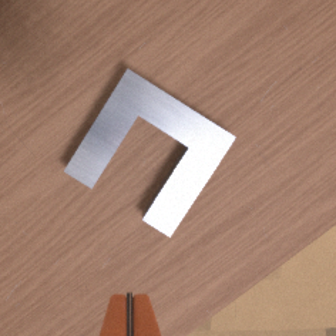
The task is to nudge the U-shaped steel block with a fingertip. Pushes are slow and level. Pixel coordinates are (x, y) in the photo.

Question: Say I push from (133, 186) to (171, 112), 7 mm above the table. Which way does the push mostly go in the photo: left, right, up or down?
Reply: up

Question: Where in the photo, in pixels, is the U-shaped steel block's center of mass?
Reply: (153, 145)

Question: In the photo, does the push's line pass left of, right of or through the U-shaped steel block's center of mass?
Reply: Through it

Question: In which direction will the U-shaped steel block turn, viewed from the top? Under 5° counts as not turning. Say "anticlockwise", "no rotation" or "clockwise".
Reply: no rotation
